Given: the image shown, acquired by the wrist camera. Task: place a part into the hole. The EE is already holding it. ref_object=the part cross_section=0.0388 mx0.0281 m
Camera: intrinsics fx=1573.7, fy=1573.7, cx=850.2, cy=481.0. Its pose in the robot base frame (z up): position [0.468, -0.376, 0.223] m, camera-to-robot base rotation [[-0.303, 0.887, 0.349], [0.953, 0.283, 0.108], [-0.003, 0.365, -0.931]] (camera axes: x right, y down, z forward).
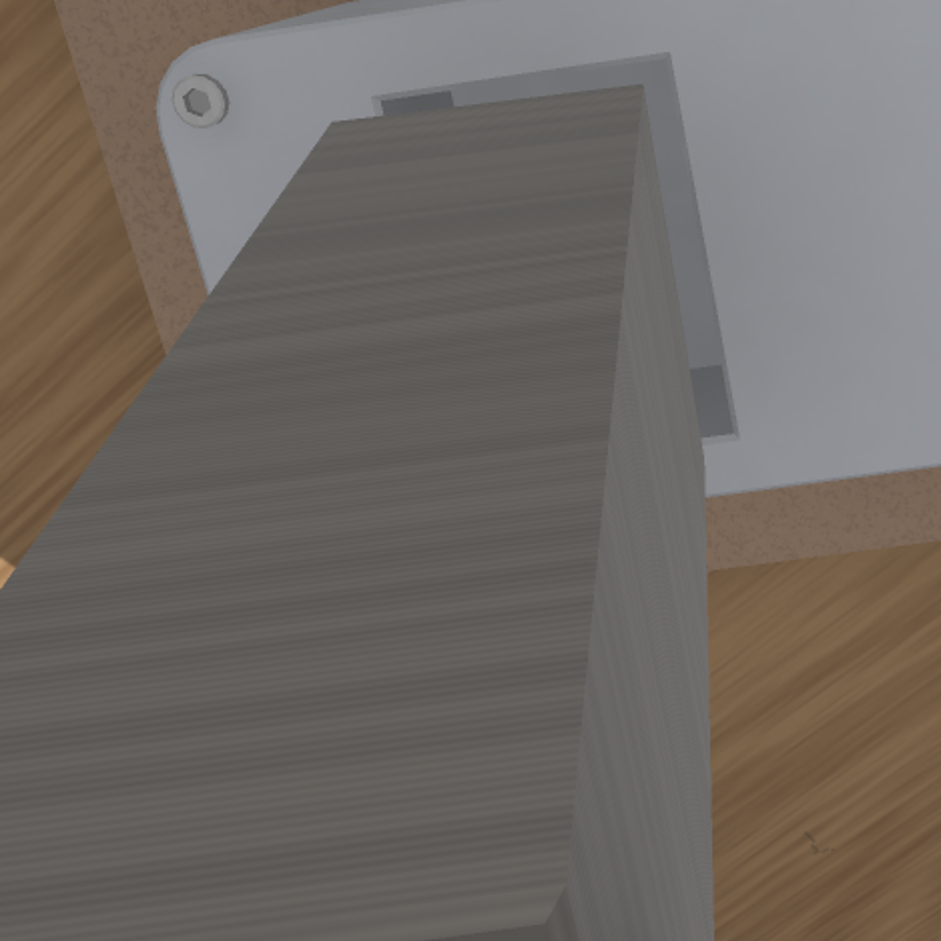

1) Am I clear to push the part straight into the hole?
Not yet. Swing the part's back end 5 degrees left and 7 degrees up in the image, pivoting on its tip. Twist it 2 degrees counterclockwise, as seen from its back end. Move the part 1 mm right. Then guide it straight in.
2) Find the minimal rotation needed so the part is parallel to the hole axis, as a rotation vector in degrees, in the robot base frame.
[7, -5, 0]
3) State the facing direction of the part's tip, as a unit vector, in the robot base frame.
[-0.09, -0.13, -0.99]
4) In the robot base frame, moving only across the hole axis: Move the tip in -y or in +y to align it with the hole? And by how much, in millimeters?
+y, 1 mm
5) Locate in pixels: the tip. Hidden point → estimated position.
(531, 298)
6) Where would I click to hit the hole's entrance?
(563, 275)
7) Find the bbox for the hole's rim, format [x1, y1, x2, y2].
[378, 59, 733, 471]
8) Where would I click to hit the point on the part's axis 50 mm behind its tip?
(467, 572)
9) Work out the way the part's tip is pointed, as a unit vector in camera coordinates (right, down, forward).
[-0.09, -0.48, 0.87]
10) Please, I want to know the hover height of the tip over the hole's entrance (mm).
10 mm
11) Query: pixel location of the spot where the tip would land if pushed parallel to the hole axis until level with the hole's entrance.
(550, 272)
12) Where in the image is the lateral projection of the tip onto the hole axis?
(544, 301)
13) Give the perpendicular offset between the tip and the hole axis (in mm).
1 mm
